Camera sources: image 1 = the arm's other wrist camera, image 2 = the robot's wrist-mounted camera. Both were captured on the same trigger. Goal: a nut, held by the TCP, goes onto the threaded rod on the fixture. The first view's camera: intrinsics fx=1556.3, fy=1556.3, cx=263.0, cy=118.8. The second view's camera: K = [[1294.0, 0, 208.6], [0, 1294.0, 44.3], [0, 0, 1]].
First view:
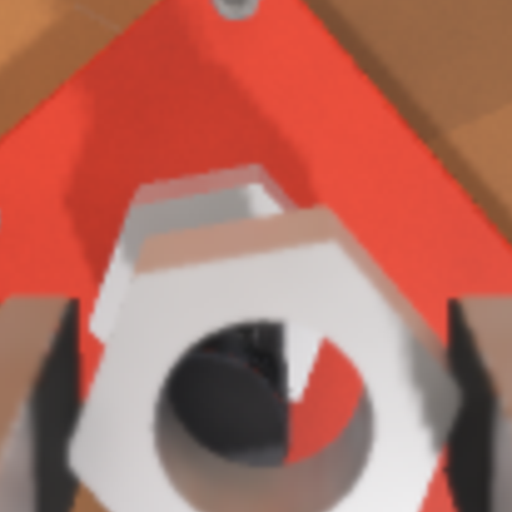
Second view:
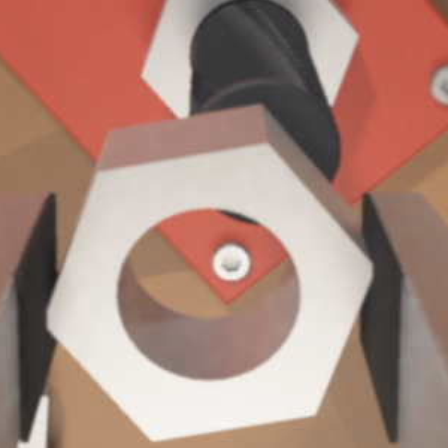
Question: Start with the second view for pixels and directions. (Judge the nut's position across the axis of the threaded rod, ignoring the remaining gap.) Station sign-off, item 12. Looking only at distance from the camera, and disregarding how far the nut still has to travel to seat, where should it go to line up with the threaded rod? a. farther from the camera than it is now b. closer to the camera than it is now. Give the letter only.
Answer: b

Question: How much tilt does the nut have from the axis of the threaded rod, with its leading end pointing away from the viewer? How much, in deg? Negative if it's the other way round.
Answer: 0

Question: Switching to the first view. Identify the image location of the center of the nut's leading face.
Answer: [264, 371]

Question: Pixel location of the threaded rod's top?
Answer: [199, 440]

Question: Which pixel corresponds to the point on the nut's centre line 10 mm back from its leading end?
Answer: [264, 411]

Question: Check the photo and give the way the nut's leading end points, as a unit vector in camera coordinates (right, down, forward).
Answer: [0.00, -0.14, 0.99]

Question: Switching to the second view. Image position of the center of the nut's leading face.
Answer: [208, 240]

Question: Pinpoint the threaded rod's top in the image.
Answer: [263, 154]

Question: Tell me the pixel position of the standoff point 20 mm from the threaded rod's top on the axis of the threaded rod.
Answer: [273, 223]

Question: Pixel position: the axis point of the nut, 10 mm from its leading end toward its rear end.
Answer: [208, 280]

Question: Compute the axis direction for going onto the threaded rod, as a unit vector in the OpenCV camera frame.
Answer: [0.00, -0.21, 0.98]

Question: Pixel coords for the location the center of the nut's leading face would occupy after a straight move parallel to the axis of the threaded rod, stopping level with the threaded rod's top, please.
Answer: [208, 224]

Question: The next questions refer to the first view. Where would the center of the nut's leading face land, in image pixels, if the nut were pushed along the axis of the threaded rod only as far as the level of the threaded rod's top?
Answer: [264, 355]

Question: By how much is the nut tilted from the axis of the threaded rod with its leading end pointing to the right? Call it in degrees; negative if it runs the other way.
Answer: 0
